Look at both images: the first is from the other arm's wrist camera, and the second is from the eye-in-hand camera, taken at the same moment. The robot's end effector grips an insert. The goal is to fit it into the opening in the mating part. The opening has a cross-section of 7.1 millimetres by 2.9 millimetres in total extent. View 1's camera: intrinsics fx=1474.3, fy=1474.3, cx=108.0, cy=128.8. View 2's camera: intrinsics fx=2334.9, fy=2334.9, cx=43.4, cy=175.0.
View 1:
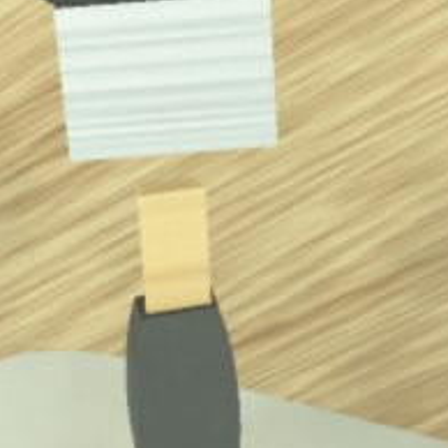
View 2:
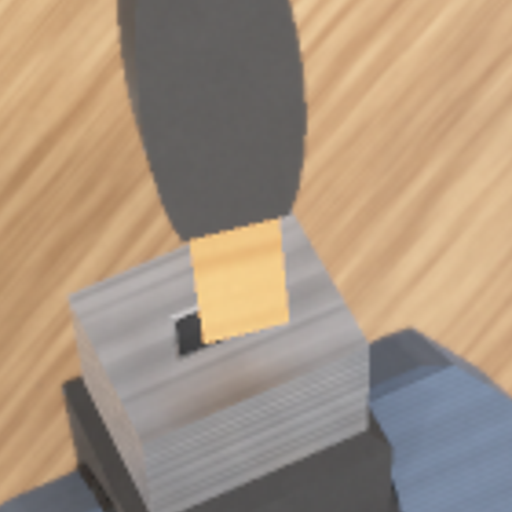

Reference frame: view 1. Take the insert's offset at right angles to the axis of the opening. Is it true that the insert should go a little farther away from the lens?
Yes

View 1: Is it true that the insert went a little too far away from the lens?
No

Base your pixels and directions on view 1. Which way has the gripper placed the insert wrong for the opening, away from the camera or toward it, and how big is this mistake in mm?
Toward the camera, 3 mm.

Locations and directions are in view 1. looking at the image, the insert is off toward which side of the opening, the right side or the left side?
the left side

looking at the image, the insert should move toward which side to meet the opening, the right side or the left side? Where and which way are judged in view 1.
the right side

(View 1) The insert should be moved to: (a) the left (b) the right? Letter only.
b

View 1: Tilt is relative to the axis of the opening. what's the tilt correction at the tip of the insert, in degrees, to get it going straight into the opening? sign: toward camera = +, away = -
-7.9°

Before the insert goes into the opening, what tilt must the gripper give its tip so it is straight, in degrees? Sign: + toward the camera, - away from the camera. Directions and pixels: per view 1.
-7.9°
